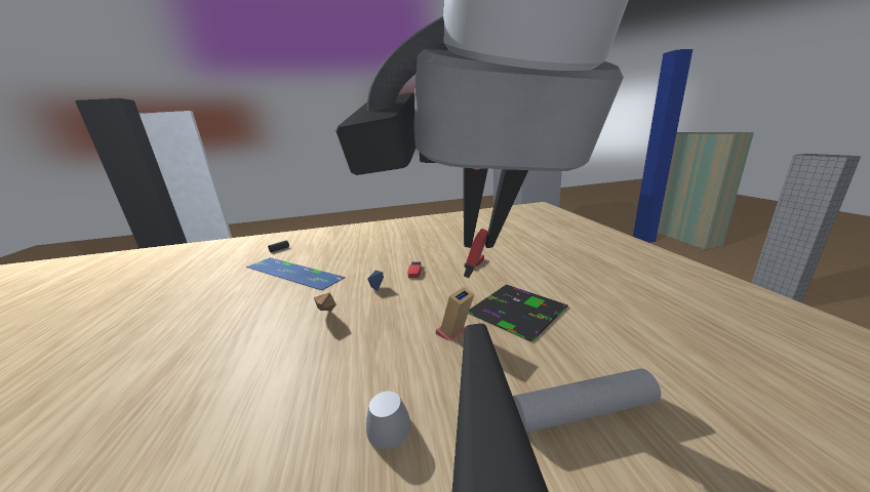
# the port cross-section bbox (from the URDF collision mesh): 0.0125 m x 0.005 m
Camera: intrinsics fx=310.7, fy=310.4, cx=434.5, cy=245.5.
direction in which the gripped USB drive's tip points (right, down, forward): [-0.21, 0.82, 0.53]
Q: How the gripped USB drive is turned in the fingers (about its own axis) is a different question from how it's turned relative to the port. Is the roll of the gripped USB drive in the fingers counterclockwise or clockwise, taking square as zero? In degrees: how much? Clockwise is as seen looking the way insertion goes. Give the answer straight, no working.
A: clockwise, 29°
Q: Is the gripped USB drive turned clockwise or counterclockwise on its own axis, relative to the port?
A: counterclockwise
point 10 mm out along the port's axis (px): (464, 286)
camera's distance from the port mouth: 25.4 cm
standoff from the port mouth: 24 mm
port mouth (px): (462, 295)
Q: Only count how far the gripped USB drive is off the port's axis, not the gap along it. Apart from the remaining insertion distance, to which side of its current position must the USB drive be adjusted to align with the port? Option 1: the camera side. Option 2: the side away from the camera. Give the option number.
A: 2
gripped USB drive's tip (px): (468, 273)
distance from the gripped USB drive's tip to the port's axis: 2 mm
